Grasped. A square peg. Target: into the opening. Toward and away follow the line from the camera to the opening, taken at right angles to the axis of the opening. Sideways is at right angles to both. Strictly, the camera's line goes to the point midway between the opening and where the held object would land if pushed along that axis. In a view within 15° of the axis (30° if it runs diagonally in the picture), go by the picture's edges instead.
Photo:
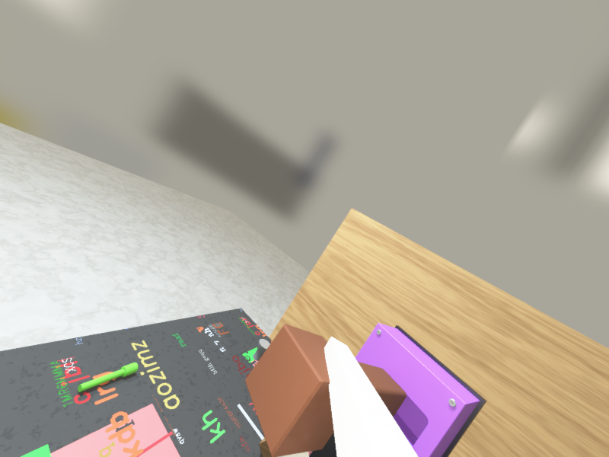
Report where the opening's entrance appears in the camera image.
(403, 416)

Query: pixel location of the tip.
(384, 393)

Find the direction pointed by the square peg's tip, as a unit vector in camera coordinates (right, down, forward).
[0.63, 0.49, 0.60]

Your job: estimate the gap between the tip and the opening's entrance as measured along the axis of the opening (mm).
3.1 mm

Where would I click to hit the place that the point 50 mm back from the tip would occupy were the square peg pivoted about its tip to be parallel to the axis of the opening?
(348, 396)

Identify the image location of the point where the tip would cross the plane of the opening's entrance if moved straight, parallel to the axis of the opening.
(386, 393)

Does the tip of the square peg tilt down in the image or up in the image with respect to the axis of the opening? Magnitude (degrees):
Down, 3 deg

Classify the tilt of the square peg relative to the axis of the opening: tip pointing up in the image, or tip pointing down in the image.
Down

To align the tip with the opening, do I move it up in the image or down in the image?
Down

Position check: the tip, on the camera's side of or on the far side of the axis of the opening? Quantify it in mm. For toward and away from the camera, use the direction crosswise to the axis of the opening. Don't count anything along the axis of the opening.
Far side, 7.9 mm

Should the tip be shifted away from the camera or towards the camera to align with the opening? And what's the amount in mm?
Towards, 7.9 mm

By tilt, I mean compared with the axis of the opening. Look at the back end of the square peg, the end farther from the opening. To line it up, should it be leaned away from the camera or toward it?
Away

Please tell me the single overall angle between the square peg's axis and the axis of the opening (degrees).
6 deg
